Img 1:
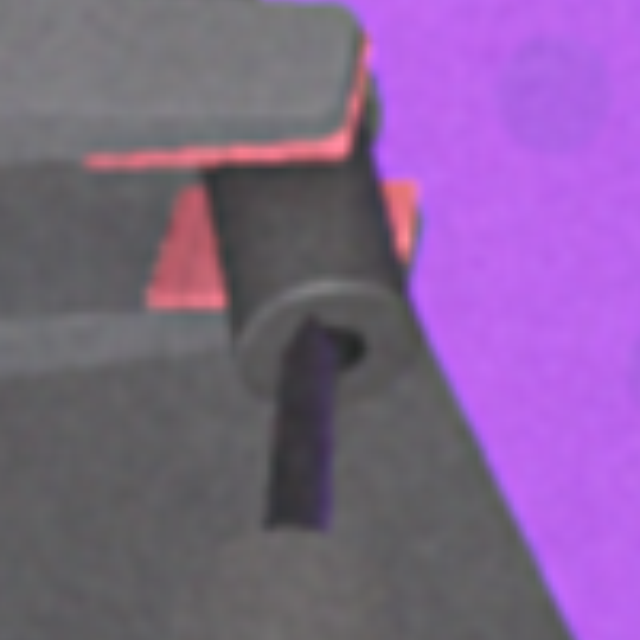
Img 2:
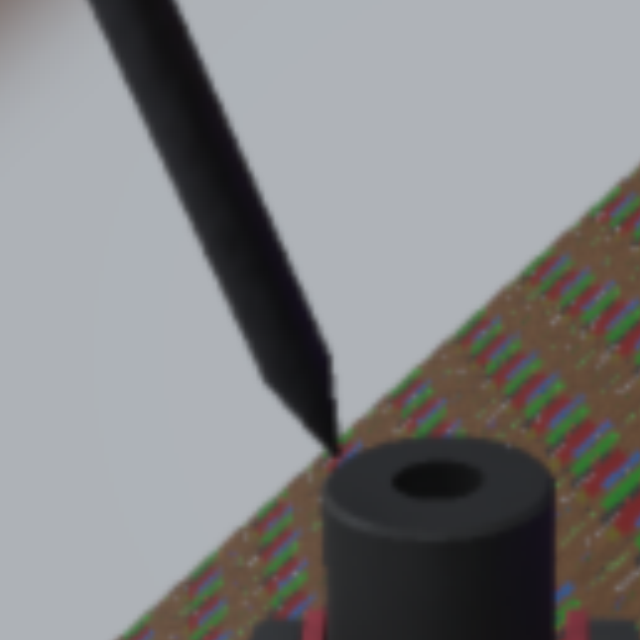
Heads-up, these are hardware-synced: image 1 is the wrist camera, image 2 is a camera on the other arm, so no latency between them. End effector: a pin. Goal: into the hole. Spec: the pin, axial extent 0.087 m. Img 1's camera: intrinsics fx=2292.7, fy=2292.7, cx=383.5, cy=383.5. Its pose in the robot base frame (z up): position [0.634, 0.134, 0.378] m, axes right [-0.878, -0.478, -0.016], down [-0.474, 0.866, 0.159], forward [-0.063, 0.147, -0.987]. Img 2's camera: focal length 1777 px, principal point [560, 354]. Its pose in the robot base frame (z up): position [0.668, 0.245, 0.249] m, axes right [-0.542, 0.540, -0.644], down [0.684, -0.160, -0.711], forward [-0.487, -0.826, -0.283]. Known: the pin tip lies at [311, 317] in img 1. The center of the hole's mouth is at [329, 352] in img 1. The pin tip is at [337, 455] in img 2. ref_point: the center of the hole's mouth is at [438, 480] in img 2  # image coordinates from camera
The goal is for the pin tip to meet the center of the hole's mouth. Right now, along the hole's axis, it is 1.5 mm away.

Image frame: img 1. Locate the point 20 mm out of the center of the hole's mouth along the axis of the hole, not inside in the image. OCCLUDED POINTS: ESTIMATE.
[379, 578]
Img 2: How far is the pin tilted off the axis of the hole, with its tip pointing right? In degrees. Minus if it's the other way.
19
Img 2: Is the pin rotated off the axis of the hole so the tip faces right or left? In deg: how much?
19° right
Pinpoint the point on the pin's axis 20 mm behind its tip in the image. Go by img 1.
[300, 485]
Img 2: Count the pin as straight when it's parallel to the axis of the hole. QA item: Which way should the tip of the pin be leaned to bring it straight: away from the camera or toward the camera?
The tip should be leaned 4° toward the camera.
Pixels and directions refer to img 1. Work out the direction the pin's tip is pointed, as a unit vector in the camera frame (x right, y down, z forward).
[0.01, -0.53, 0.85]
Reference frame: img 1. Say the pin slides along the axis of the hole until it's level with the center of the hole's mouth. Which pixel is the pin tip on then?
[308, 301]
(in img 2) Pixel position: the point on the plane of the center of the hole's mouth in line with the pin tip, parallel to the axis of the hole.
[338, 480]
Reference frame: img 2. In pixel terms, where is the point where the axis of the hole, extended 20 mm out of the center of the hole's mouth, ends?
[429, 133]
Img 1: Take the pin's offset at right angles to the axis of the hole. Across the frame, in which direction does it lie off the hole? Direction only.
left
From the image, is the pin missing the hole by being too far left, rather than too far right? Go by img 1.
Yes
